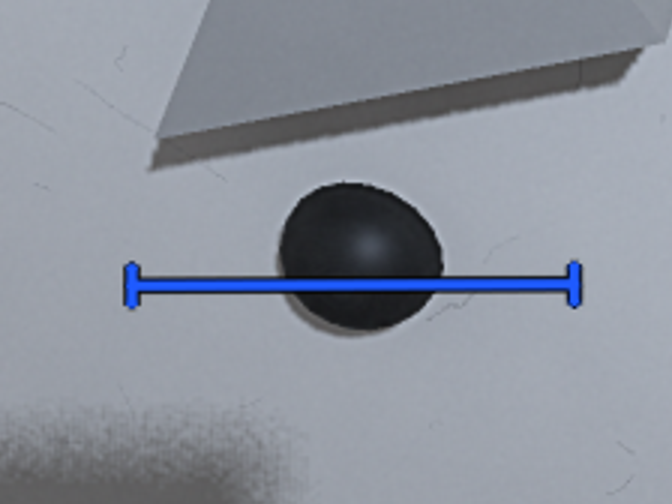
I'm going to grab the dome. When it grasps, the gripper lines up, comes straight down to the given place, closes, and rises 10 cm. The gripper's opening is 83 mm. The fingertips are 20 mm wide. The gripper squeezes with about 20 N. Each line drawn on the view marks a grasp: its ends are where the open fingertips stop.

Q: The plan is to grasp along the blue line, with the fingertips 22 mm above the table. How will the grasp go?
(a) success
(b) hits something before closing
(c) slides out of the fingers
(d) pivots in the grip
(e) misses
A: e
